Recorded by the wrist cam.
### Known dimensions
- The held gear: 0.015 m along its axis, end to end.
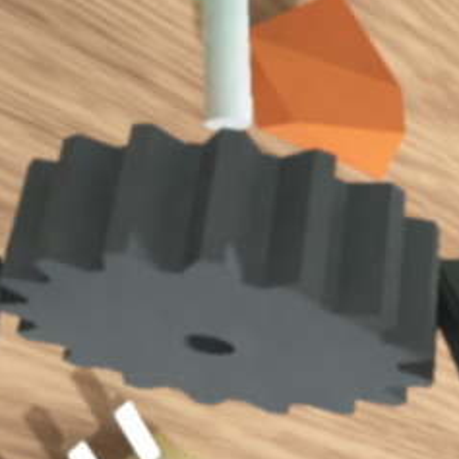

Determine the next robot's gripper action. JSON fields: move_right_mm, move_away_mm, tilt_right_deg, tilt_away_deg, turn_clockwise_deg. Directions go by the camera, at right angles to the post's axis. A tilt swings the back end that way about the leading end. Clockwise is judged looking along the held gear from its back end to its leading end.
{"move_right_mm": 0.5, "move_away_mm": 4.3, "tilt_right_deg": 10, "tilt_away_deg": 14, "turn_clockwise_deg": 0}
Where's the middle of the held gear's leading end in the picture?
[226, 226]
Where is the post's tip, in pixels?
[228, 124]
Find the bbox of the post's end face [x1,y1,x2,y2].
[204, 118, 251, 129]
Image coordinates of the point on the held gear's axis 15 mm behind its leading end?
[207, 344]
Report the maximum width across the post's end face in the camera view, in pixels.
46 px
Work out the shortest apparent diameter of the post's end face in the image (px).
12 px
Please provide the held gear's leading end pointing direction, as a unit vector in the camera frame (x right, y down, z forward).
[0.19, -0.83, 0.52]
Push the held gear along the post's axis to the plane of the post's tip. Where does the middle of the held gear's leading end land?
[223, 115]
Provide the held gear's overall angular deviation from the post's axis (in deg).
17 degrees
